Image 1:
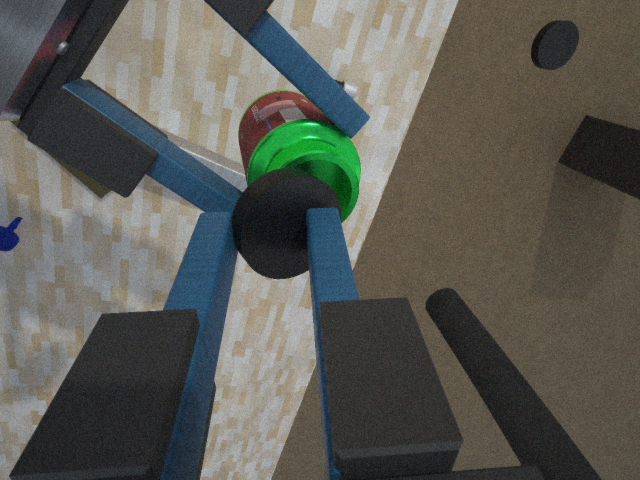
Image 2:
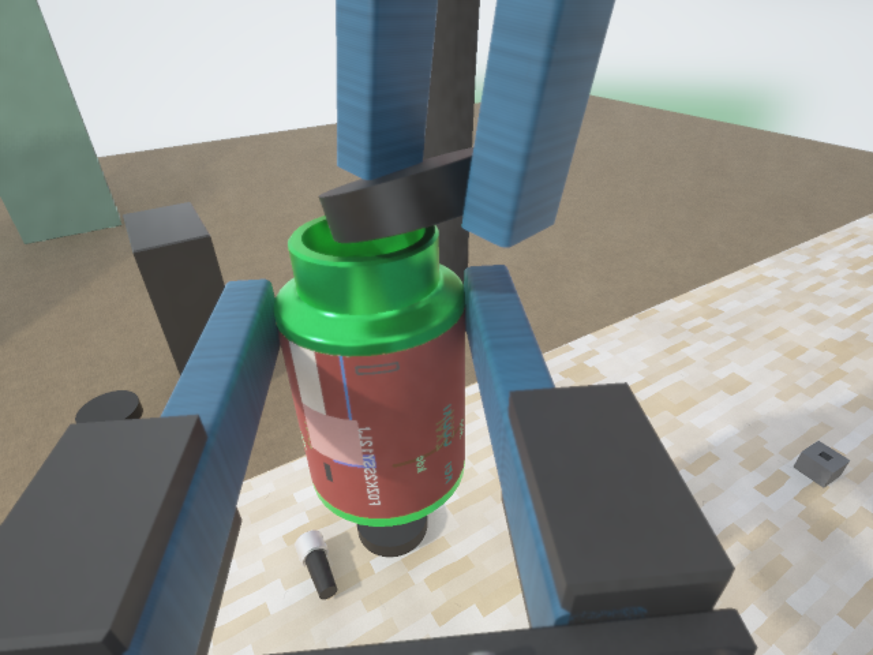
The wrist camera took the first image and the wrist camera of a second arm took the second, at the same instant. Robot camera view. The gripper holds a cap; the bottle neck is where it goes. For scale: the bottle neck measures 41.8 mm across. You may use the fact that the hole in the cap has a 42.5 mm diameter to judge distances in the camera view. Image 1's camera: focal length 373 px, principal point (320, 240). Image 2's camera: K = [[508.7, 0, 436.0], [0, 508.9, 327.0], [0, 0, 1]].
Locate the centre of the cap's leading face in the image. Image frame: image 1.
(282, 219)
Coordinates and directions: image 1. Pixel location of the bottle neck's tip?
(315, 196)
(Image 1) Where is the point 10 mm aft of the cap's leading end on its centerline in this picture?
(292, 229)
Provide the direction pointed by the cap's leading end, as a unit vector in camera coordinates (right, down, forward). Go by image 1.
[-0.52, -0.44, 0.74]
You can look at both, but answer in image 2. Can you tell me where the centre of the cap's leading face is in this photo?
(419, 213)
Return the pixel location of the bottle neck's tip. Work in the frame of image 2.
(363, 232)
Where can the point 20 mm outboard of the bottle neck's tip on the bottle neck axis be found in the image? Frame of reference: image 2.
(355, 158)
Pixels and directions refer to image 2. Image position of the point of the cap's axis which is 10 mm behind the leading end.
(408, 175)
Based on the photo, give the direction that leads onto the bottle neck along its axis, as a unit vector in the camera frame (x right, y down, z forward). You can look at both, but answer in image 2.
[0.03, 0.85, 0.53]
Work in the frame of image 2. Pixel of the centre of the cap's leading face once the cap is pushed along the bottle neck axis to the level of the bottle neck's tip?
(420, 239)
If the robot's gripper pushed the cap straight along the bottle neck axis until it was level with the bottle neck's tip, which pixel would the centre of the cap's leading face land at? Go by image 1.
(279, 211)
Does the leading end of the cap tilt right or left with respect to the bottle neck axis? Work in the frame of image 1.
Left
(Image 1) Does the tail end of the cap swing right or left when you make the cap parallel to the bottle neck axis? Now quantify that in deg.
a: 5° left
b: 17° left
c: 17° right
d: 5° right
b
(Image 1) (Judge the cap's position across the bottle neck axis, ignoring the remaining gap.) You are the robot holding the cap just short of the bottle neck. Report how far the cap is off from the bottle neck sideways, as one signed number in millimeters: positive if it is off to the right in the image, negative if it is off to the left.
-17.4 mm
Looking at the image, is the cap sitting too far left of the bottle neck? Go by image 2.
No
